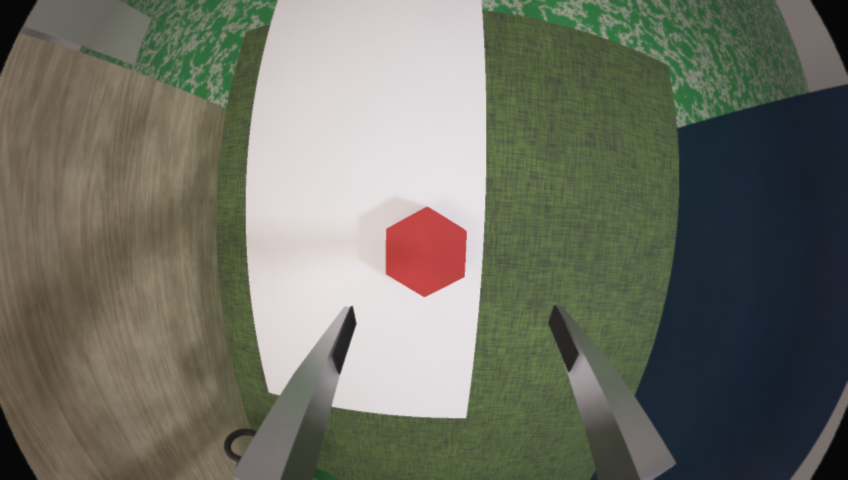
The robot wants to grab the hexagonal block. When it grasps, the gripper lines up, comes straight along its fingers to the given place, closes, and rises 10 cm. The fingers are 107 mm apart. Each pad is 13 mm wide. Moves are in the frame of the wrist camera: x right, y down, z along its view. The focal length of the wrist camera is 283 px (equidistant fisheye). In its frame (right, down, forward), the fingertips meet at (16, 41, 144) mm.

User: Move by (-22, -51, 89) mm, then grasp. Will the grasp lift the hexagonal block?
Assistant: Yes

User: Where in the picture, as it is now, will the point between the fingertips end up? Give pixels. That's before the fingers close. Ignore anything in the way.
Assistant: (417, 227)

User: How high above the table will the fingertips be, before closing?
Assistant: 12 mm

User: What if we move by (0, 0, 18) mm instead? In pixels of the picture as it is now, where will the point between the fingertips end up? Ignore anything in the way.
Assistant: (451, 309)

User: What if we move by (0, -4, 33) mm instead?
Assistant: (449, 297)

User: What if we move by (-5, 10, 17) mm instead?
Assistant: (442, 326)

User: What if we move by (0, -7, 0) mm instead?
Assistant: (455, 305)

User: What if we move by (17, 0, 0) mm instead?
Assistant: (485, 316)

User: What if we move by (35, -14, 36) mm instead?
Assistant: (501, 279)

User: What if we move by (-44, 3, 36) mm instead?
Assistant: (381, 307)
